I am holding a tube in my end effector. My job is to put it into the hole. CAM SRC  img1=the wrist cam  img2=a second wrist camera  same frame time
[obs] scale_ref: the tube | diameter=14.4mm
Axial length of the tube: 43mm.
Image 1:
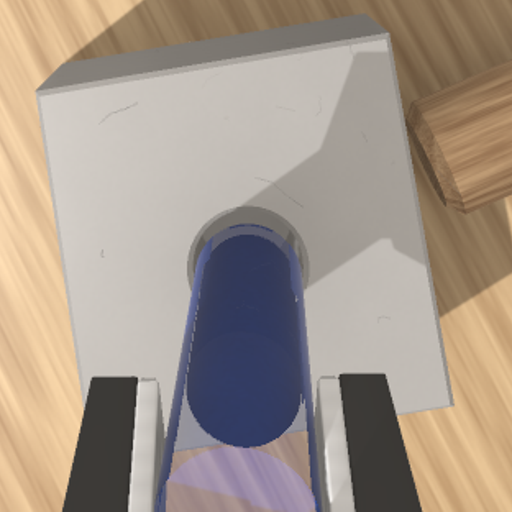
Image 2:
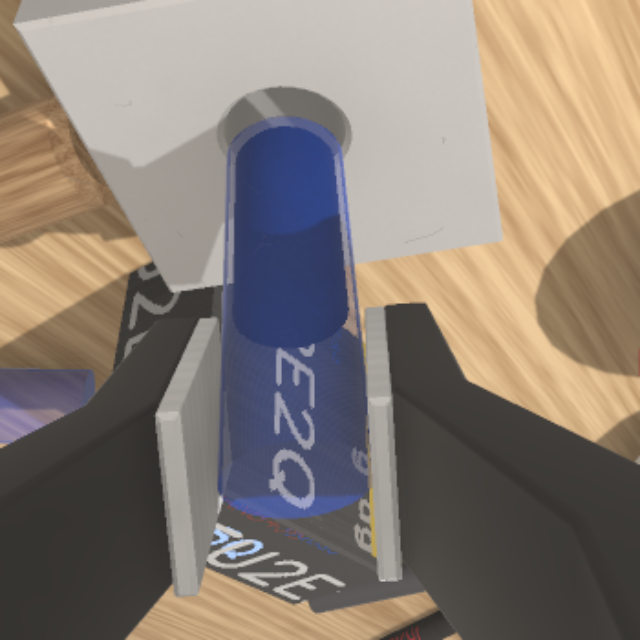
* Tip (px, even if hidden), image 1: x=248, y=273
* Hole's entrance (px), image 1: x=248, y=268
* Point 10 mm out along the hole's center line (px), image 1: x=250, y=303
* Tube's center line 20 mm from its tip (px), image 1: x=244, y=362
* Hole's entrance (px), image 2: x=284, y=136
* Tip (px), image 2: x=284, y=155
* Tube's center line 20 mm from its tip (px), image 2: x=289, y=279
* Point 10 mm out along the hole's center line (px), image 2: x=283, y=195
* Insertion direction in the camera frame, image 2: [-0.07, -0.71, 0.70]
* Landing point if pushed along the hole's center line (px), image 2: x=285, y=139
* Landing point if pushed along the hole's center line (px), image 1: x=248, y=264
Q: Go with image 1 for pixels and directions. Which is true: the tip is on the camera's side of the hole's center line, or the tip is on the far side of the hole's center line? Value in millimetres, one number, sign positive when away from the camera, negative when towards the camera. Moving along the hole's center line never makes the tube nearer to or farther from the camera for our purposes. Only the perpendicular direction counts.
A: -1
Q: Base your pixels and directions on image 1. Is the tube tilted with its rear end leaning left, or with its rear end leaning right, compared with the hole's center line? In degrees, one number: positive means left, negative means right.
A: +3
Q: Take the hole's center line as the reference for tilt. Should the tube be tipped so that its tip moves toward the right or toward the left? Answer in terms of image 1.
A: Its tip should move toward the left.
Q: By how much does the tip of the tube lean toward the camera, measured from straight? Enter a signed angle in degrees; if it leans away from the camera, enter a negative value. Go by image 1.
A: 2°
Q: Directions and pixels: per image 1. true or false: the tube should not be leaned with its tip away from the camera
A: false
